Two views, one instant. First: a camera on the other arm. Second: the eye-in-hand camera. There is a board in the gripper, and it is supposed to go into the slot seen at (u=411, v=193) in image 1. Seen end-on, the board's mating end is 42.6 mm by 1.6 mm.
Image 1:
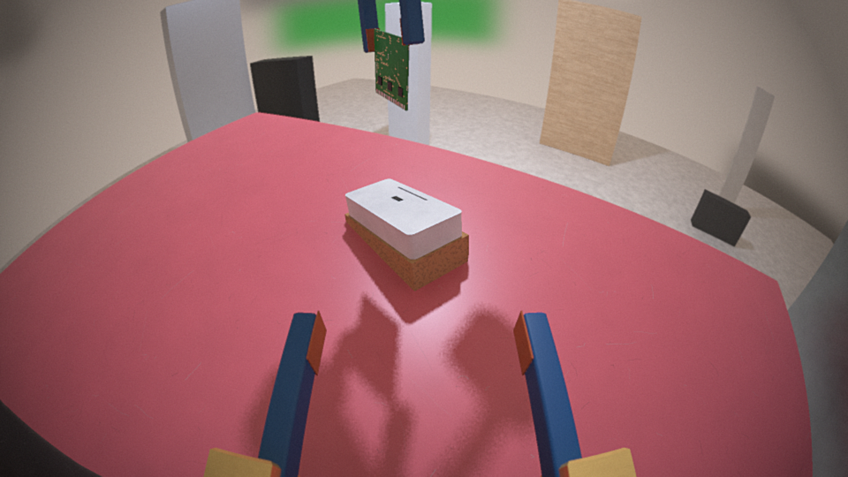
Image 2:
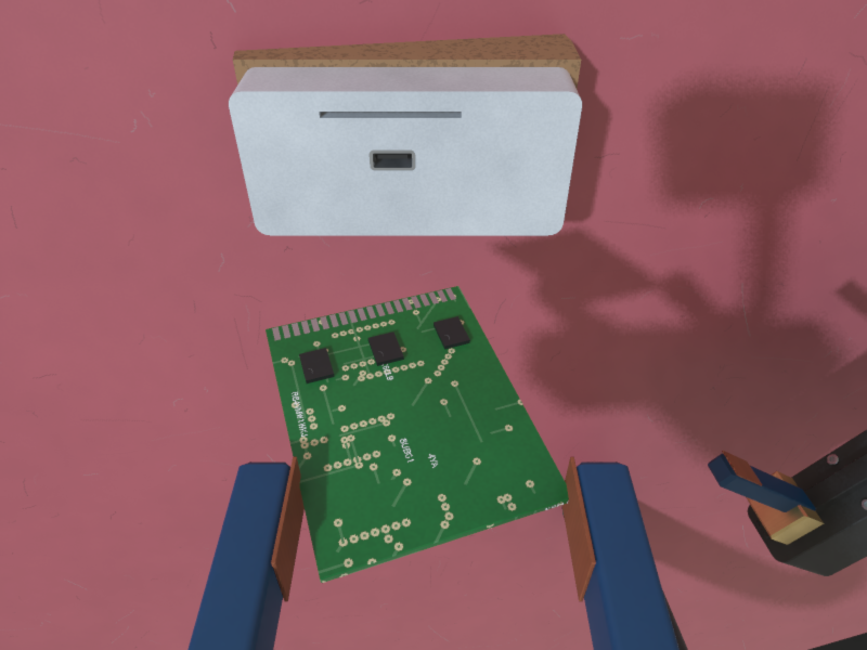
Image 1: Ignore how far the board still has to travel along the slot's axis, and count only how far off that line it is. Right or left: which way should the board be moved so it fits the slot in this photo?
right
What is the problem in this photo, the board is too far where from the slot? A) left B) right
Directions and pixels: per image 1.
A
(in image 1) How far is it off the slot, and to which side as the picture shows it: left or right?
8.2 mm to the left
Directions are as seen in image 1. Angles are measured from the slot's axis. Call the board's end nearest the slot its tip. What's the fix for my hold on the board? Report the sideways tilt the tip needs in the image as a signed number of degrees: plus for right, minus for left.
6°
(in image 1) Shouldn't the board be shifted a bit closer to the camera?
No
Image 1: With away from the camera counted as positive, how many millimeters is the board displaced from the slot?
-3.3 mm
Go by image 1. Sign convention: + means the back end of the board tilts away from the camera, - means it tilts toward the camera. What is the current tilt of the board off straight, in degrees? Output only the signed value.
-19
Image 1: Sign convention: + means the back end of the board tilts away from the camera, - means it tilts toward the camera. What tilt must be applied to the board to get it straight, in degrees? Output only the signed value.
+19
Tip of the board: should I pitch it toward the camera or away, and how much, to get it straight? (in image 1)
Toward, 19°
